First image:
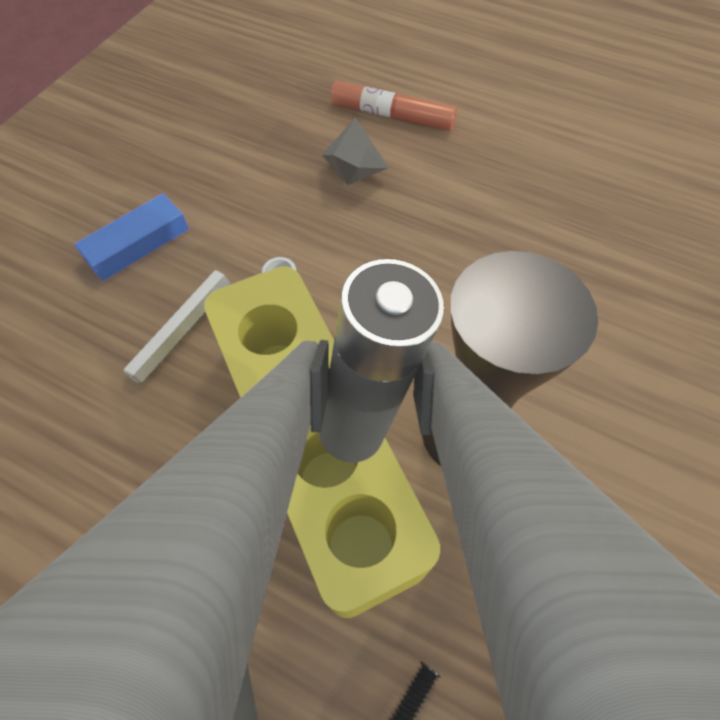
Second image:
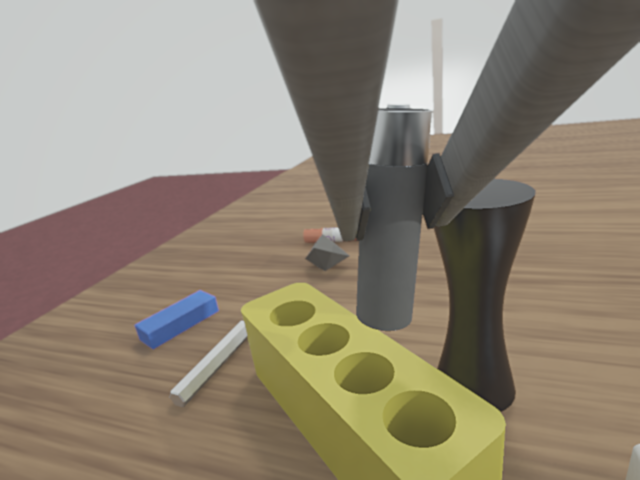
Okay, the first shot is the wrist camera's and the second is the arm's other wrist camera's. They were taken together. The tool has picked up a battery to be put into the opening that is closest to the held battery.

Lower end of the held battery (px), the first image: (351, 431)
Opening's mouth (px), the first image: (325, 454)
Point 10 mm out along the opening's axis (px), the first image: (323, 443)
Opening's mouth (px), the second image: (363, 371)
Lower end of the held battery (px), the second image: (383, 316)
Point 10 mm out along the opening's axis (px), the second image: (361, 348)
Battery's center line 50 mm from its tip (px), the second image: (394, 164)
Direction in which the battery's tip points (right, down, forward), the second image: [0.00, 0.93, 0.36]
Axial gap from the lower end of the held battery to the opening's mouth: 21.3 mm
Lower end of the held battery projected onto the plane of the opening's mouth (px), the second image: (387, 367)
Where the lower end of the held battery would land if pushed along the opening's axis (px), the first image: (352, 455)
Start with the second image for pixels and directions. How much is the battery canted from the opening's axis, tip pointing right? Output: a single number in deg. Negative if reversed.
-7
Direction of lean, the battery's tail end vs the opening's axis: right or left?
Right
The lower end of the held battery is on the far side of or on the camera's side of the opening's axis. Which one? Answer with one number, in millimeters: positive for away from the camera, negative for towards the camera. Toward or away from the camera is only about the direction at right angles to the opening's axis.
1.4
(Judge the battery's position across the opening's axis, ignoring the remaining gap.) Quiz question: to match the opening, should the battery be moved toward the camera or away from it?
Toward it
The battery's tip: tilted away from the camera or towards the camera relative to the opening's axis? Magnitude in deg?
Towards, 2°
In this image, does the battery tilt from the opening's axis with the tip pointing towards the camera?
Yes
